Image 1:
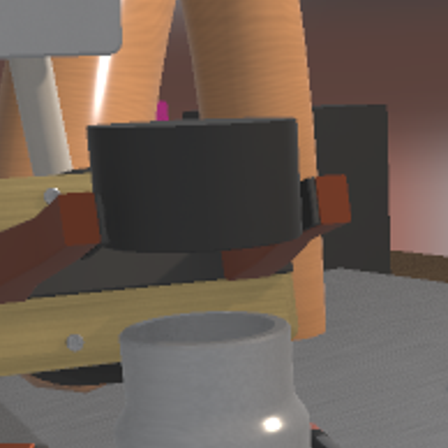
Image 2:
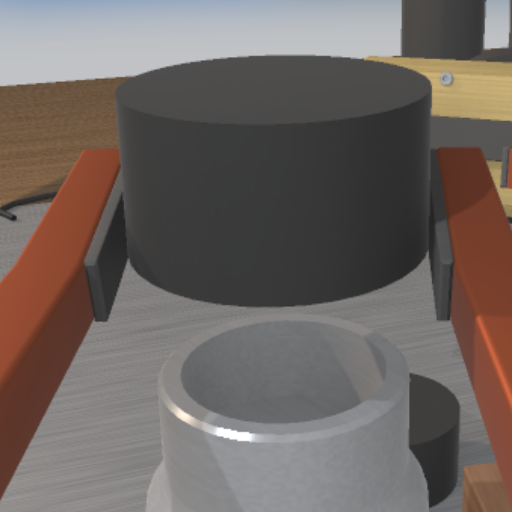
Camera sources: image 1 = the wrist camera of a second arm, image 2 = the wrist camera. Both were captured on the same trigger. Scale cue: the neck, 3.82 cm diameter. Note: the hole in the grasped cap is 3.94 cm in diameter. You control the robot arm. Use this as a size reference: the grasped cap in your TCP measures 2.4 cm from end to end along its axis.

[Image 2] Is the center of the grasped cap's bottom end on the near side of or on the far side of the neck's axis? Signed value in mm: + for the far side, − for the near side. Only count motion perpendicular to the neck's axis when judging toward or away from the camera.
1.6

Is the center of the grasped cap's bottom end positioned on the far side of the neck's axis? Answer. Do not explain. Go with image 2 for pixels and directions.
yes

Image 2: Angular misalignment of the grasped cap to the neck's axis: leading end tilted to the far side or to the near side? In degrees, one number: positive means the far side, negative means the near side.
0

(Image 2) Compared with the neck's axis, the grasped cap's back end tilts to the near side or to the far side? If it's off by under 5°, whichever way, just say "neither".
neither

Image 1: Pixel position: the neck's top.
[205, 327]

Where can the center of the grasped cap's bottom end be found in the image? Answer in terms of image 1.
[201, 238]

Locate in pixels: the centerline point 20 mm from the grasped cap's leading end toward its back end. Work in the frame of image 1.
[194, 141]

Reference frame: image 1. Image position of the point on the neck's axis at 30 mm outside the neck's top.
[194, 188]

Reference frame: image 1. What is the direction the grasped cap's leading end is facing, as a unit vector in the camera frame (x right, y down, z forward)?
[0.03, 0.94, 0.33]

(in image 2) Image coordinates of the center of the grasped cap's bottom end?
[279, 243]

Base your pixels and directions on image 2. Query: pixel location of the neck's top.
[284, 366]

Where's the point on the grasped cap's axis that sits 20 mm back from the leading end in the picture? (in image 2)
[275, 111]

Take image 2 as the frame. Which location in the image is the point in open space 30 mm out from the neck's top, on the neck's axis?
[278, 179]

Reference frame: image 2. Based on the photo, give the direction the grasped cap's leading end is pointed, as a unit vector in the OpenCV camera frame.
[0.01, 0.95, 0.31]

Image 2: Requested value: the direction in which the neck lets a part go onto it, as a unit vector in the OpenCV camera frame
[0.01, 0.95, 0.31]

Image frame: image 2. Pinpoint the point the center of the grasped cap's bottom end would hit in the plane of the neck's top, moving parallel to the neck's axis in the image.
[283, 361]

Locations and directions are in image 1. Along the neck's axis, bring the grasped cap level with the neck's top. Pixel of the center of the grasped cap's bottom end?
[208, 328]
